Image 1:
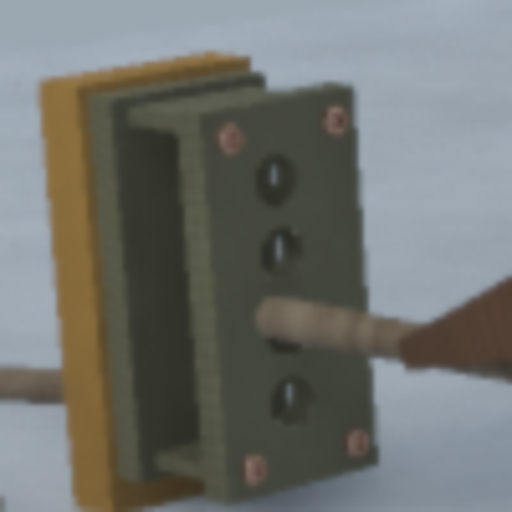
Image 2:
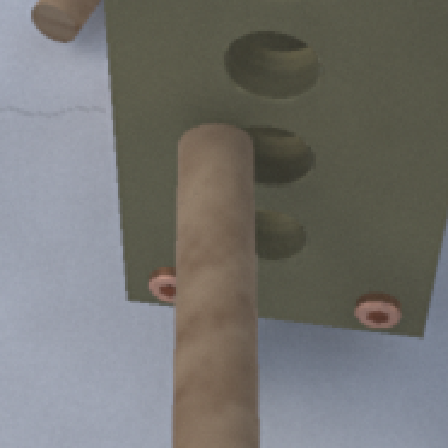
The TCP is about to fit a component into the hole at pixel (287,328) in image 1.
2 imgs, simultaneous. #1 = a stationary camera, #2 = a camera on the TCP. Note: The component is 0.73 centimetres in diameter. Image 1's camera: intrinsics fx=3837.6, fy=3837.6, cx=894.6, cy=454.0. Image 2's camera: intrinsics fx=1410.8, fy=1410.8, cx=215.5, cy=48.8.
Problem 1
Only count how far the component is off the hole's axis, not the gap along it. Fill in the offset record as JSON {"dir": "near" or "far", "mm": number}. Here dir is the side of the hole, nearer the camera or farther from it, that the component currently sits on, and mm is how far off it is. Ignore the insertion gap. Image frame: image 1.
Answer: {"dir": "near", "mm": 5.7}
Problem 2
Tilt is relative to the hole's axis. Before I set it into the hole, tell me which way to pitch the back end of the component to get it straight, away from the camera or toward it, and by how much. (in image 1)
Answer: Toward the camera by 8°
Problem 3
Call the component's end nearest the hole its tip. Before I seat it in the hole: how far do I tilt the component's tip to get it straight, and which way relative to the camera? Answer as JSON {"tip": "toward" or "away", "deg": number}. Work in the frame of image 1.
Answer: {"tip": "away", "deg": 8}
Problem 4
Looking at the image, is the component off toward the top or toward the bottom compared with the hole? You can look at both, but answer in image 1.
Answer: It's off toward the top of the image.
